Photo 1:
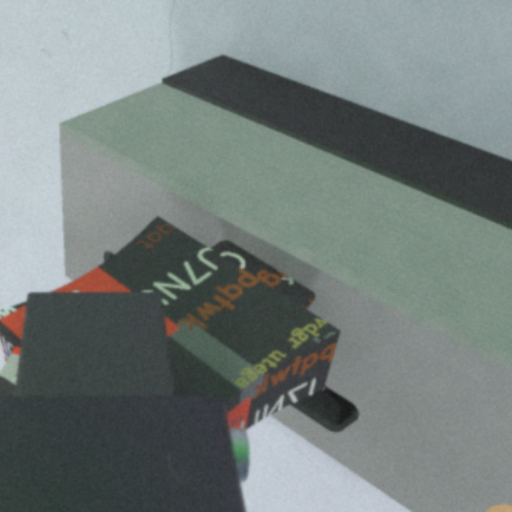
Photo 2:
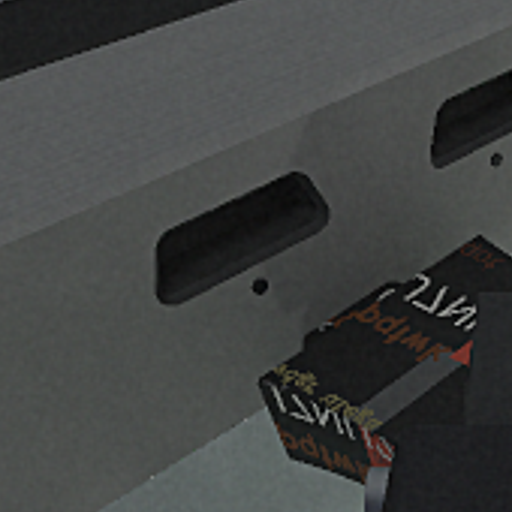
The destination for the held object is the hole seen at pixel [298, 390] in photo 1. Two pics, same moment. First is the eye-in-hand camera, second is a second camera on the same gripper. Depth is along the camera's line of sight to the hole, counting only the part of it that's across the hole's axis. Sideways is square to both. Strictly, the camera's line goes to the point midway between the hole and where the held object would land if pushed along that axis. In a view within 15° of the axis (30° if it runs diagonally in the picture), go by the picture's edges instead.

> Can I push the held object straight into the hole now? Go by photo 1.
Not yet. Swing the held object's back end 7 degrees toward the viewer, pivoting on its tip. Shift the held object 18.9 mm toward the bottom of the picture and 11.8 mm away from the viewer. Then push it straight in.
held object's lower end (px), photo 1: (267, 277)
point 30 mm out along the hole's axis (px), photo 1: (186, 480)
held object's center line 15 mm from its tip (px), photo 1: (203, 321)
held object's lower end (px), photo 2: (353, 323)
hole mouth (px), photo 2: (242, 234)
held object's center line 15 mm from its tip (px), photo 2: (429, 360)
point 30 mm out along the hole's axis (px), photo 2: (414, 352)
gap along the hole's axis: 0.9 mm
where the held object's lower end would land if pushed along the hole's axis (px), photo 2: (349, 320)
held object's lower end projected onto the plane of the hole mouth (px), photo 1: (270, 275)
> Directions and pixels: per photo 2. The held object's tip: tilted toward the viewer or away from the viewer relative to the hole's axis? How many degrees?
away, 3 degrees
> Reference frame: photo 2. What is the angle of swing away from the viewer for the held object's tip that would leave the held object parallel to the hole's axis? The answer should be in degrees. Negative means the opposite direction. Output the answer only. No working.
-3
